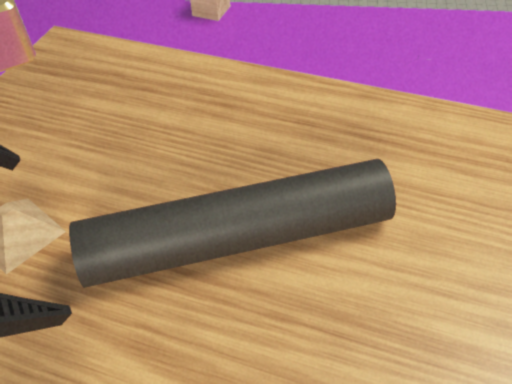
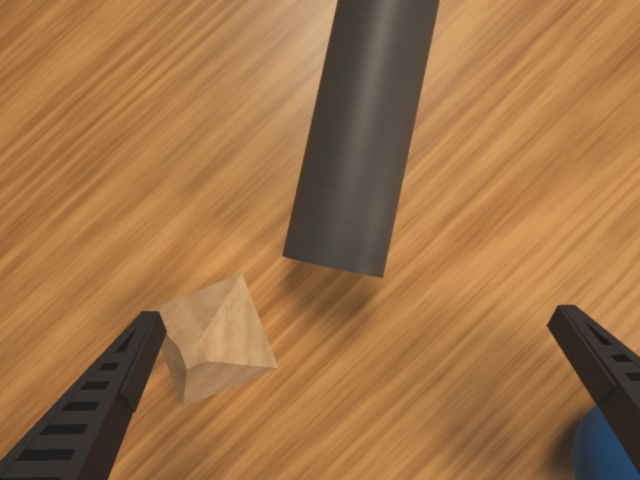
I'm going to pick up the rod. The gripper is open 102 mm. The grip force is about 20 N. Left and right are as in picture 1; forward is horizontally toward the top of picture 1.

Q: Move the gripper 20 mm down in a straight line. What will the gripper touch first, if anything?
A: Nothing
